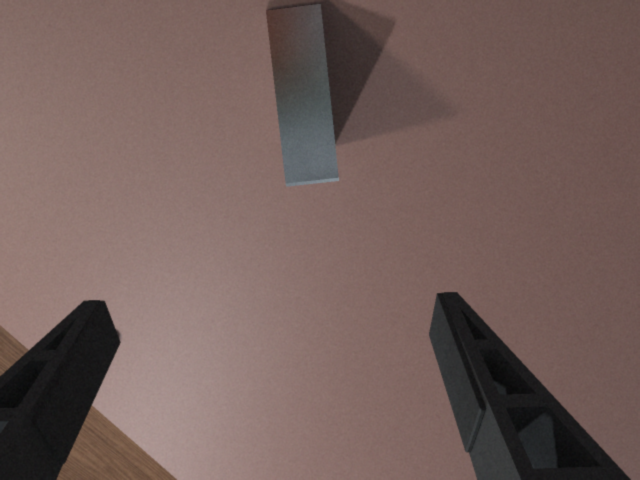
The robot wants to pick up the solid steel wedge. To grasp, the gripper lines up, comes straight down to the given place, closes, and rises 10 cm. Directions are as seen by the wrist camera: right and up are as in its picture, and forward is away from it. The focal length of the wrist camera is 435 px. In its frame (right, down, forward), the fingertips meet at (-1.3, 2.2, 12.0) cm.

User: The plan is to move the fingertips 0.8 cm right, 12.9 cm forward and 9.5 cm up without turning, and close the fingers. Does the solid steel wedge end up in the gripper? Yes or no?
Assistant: Yes

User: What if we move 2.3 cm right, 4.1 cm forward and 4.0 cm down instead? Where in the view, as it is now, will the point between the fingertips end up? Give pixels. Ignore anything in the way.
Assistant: (347, 405)

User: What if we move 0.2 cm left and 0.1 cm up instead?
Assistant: (266, 312)
